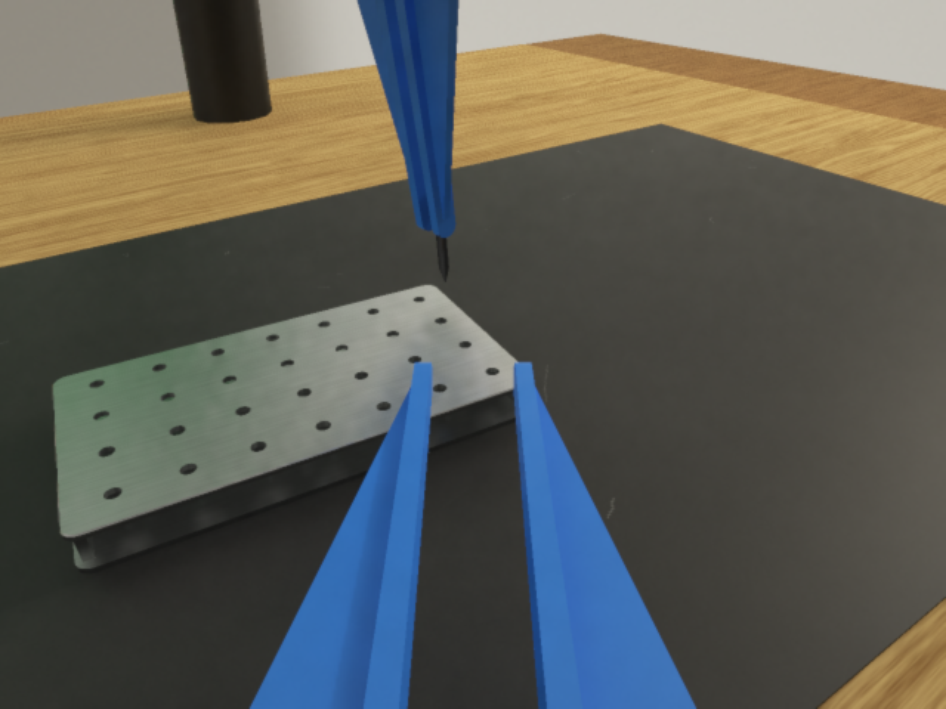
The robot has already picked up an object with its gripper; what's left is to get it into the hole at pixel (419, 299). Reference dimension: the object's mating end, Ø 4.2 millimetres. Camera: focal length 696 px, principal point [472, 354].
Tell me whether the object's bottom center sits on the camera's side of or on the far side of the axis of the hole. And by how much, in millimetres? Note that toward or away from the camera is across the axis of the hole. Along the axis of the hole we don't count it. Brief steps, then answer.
Bottom at [445, 282], hole at [419, 299]
Gap along the axis ≈ 5.0 mm
Pushed straight in, it lands at [445, 292]
Its miss has a component of 5.1 px away from the camera
Scale that way ≈ 1.14 px/mm
Offset = 5.1 / 1.14 = 4.5 mm
Answer: 4.5 mm to the far side
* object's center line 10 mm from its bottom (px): [443, 258]
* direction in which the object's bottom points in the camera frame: [0.07, 0.91, 0.41]
